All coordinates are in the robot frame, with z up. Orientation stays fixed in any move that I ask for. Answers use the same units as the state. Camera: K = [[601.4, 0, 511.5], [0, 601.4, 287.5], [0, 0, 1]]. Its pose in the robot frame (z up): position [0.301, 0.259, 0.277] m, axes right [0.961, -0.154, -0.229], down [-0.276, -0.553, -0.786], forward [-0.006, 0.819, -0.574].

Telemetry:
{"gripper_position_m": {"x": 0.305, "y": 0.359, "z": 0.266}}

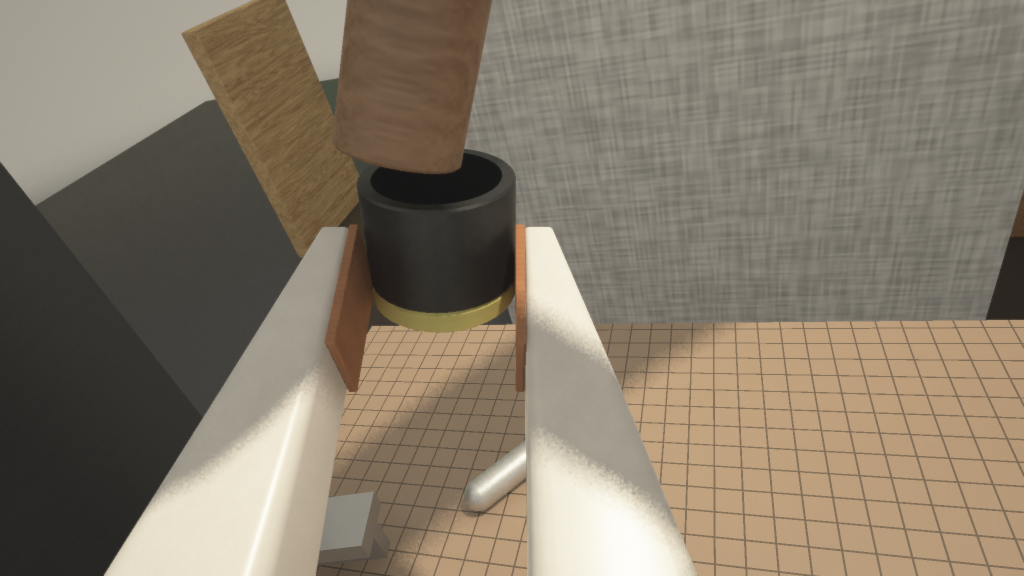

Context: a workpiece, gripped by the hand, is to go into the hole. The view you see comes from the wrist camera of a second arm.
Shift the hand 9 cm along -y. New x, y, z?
{"x": 0.305, "y": 0.269, "z": 0.266}

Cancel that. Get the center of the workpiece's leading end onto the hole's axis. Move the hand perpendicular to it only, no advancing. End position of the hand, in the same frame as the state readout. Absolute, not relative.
{"x": 0.311, "y": 0.362, "z": 0.265}
